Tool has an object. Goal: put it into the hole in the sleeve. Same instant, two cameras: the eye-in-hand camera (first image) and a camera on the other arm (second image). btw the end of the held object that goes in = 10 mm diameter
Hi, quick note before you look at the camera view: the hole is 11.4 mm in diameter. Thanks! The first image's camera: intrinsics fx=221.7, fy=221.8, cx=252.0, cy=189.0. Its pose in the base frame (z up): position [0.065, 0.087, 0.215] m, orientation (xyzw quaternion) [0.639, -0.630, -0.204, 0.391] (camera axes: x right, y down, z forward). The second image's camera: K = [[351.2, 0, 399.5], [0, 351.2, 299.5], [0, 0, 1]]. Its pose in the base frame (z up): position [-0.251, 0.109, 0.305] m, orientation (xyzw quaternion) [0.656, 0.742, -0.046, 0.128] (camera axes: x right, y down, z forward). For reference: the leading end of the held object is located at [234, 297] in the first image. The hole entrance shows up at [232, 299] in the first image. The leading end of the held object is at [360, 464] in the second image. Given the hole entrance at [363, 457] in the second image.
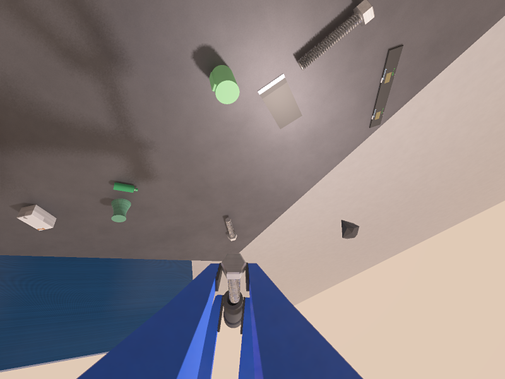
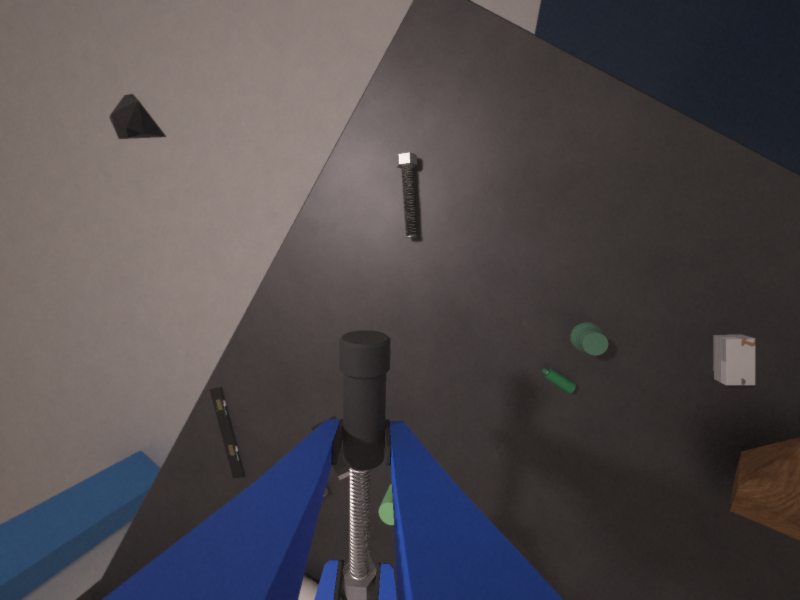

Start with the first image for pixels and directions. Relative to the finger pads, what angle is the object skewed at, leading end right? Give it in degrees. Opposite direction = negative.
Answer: 0
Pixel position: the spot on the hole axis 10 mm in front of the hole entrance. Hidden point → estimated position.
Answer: [232, 295]
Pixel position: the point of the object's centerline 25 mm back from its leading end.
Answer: [234, 287]
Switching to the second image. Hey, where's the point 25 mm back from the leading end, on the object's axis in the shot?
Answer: [359, 511]
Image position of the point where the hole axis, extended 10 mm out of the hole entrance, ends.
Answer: [363, 476]
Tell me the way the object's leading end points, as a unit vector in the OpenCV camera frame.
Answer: [0.03, -0.98, -0.20]
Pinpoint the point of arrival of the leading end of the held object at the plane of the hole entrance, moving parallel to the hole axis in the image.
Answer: [360, 457]
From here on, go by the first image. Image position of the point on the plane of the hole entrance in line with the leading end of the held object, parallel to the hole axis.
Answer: [234, 299]
